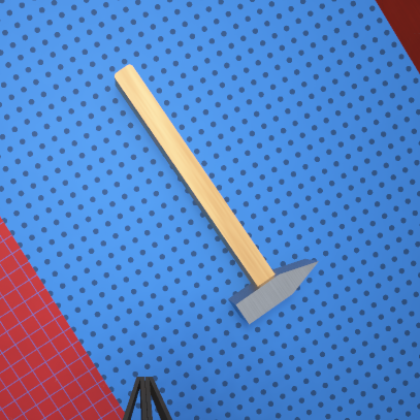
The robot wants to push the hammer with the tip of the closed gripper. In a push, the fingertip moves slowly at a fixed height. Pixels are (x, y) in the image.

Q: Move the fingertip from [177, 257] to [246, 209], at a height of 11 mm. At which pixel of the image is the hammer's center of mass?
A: [256, 273]

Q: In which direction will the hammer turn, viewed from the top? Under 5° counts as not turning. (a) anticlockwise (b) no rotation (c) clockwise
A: c
